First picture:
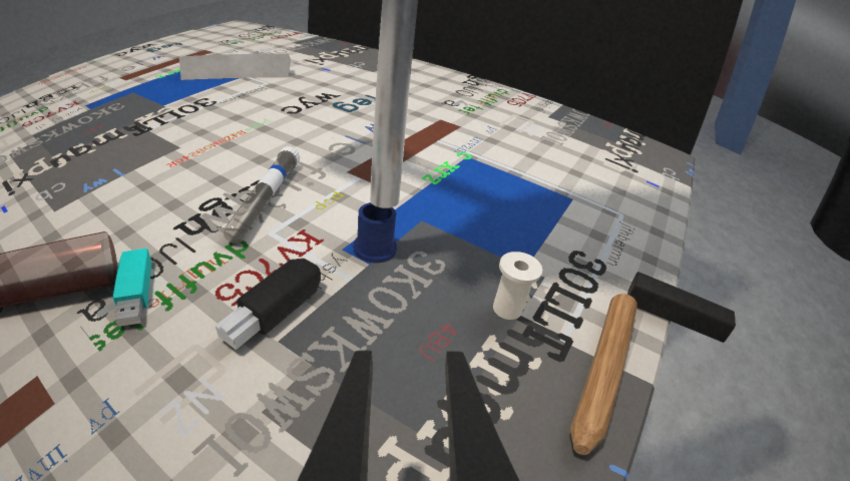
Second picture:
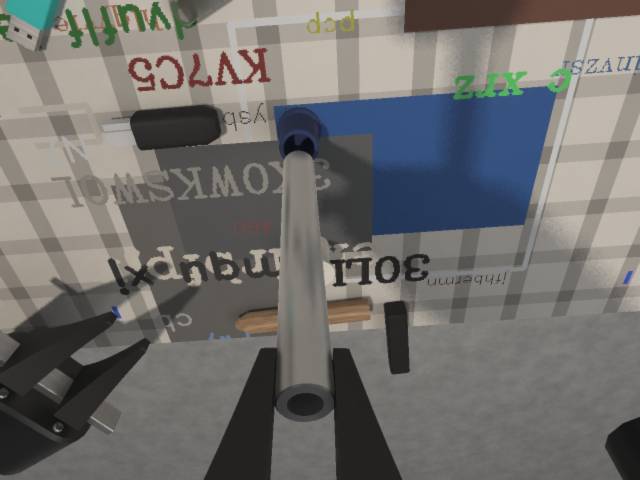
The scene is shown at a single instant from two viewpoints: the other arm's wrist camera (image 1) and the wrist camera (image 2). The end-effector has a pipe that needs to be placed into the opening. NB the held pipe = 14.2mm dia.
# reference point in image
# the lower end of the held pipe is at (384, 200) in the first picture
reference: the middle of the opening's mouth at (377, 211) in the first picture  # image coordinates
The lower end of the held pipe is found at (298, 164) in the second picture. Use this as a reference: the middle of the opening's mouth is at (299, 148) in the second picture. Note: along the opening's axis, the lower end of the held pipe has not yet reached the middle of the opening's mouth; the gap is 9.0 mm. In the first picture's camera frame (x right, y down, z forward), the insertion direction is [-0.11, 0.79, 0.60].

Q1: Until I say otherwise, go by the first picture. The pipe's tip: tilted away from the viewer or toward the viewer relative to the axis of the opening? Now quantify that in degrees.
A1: 2 degrees toward
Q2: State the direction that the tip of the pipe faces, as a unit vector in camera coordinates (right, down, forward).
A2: [-0.10, 0.81, 0.58]
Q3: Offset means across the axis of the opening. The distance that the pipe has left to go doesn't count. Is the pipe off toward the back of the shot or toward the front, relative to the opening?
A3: Toward the front
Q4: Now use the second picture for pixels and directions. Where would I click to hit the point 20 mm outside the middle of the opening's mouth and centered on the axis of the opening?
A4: (298, 167)
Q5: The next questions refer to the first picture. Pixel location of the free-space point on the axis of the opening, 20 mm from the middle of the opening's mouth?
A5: (379, 177)
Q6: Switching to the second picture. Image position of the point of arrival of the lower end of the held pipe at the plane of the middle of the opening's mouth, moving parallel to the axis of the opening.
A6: (298, 156)
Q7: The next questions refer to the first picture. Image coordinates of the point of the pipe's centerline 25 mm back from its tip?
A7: (387, 153)
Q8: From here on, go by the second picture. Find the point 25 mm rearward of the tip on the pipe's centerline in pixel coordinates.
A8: (299, 190)
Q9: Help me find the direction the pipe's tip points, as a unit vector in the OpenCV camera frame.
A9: [-0.05, -0.56, 0.82]
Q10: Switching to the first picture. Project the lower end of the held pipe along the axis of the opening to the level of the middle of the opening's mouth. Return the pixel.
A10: (383, 215)
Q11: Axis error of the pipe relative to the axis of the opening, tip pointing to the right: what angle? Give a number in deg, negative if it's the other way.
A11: 1
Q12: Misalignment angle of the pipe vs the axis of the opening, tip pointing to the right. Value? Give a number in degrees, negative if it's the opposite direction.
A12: 1
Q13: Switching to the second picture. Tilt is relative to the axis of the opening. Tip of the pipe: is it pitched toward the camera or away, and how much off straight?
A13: Away, 2°
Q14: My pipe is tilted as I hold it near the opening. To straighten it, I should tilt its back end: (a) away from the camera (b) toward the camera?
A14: a
